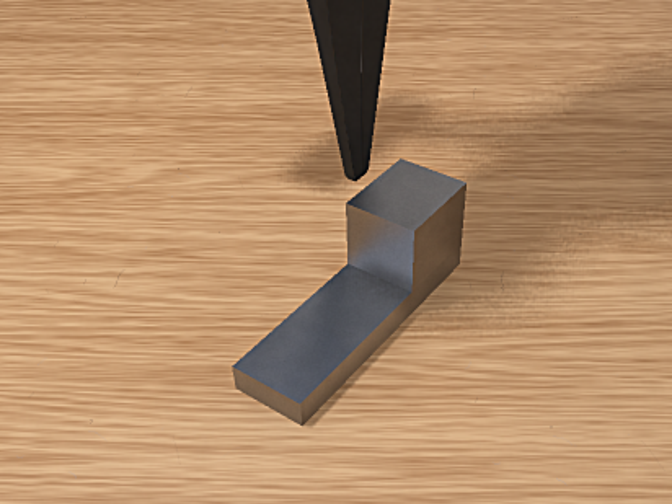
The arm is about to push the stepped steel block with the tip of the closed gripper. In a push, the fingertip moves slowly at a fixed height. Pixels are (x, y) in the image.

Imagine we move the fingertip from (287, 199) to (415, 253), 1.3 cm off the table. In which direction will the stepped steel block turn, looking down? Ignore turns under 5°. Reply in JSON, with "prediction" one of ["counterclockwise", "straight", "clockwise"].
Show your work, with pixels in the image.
In the image, it goes mostly right.
The center of mass is at (380, 269).
The push's line passes above the center of mass.
Pushing right, above the center of mass, turns it clockwise.
Answer: {"prediction": "clockwise"}
